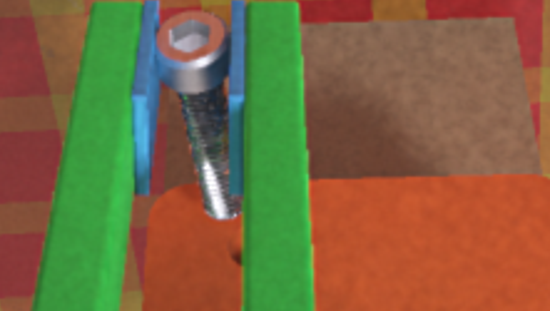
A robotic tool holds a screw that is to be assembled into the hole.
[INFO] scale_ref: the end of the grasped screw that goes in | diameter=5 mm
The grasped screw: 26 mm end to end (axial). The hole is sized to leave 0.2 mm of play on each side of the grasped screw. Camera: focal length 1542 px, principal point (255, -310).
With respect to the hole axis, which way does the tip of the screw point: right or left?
Right

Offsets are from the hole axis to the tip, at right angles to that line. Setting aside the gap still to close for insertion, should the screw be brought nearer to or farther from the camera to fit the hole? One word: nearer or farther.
nearer

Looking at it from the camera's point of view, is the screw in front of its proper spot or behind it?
behind

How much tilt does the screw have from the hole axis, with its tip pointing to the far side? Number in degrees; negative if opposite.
-0.5

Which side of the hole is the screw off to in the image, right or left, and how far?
Left, 3 mm

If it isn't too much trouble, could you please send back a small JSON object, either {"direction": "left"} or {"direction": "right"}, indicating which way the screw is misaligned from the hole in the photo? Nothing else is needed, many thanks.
{"direction": "left"}

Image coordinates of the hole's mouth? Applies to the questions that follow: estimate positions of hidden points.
(253, 246)

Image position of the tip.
(225, 202)

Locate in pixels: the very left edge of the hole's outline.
(227, 248)

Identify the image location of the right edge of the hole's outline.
(278, 243)

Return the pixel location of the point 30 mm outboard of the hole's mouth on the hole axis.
(239, 50)

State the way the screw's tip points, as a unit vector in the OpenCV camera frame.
[0.13, 0.82, 0.55]

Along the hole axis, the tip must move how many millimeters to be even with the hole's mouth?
4 mm

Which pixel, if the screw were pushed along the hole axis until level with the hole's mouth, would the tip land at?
(227, 222)

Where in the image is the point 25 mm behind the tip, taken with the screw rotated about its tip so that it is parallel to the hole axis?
(211, 38)
